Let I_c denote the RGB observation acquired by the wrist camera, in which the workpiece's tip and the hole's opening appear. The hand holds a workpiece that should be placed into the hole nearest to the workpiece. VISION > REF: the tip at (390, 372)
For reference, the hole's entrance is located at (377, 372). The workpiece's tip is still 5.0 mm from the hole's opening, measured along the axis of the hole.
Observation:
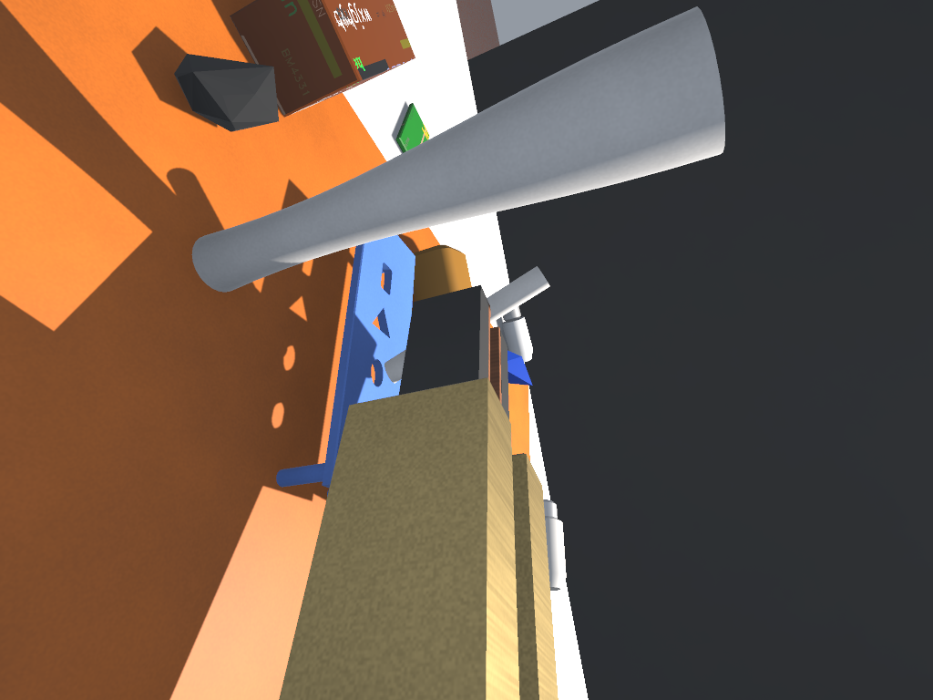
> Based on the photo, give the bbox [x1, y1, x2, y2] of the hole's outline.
[371, 359, 383, 386]

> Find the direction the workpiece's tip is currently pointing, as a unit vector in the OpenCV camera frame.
[-0.84, 0.52, 0.16]

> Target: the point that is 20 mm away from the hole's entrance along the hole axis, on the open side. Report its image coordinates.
(431, 360)

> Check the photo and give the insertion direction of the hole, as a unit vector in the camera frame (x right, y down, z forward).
[-0.91, 0.21, 0.37]

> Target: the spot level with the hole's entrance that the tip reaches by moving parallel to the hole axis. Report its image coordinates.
(377, 375)

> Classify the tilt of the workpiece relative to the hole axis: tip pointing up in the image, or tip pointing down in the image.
down

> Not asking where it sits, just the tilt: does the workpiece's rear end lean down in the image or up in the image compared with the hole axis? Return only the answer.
up

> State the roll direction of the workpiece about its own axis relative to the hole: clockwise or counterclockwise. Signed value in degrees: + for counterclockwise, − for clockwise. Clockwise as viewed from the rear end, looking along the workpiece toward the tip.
-14

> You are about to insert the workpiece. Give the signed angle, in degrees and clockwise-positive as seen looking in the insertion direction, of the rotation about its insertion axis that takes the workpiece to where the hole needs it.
-14°

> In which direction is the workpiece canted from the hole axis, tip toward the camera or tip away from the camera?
toward

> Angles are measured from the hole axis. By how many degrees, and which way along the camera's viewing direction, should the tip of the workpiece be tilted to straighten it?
11° away from the camera
